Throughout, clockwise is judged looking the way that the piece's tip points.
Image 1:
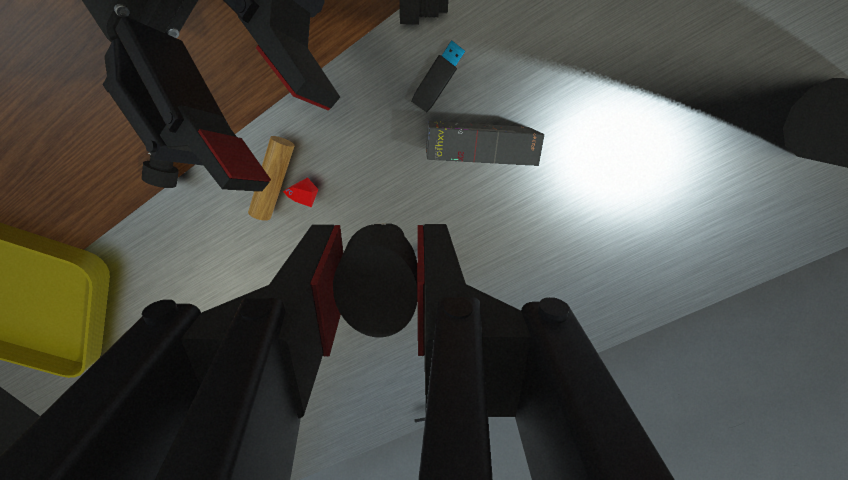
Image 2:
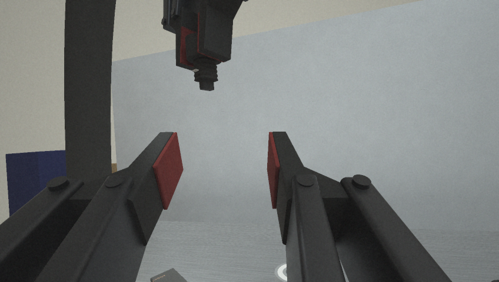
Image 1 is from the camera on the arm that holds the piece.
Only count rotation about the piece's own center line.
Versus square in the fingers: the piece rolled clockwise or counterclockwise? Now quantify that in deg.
5 degrees counterclockwise
